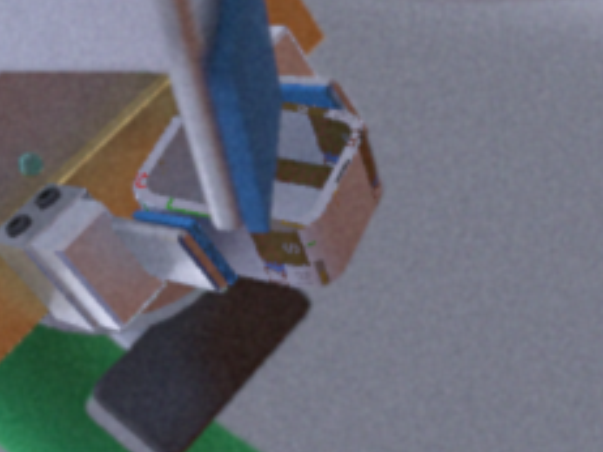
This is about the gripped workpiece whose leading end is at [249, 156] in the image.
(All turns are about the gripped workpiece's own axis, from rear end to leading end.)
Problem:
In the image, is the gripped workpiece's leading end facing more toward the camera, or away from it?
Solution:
toward
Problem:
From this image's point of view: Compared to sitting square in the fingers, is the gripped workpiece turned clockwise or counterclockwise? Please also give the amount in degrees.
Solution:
counterclockwise, 15°
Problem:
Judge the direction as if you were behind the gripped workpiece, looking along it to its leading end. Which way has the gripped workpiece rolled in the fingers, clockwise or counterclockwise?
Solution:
clockwise
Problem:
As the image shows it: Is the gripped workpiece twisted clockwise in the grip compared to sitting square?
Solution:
no
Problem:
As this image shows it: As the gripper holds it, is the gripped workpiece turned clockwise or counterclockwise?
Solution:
counterclockwise
